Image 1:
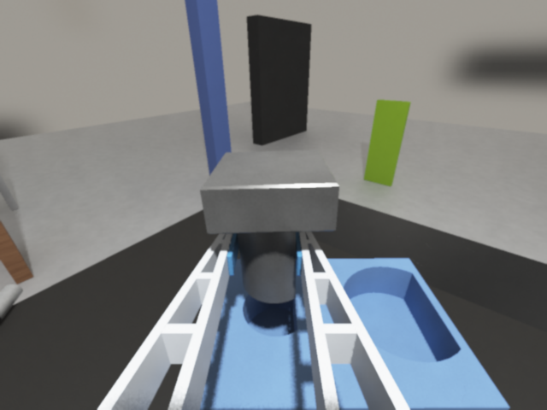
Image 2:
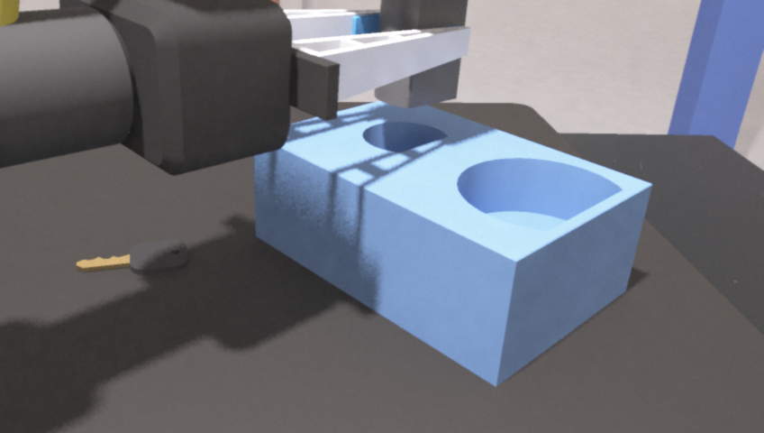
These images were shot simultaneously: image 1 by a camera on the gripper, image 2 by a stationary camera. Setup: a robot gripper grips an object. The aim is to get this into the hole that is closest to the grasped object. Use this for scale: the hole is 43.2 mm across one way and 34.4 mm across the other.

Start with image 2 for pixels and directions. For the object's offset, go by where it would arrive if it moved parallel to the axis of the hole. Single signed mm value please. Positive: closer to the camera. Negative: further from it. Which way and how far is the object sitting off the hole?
-4.5
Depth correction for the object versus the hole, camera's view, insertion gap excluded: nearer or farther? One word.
nearer
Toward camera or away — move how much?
4.5 mm toward the camera.
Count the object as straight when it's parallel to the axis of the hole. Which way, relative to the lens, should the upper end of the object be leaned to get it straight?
Toward the lens
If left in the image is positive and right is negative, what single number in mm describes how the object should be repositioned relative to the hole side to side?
+3.6 mm
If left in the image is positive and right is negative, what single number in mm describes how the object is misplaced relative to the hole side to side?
-3.6 mm
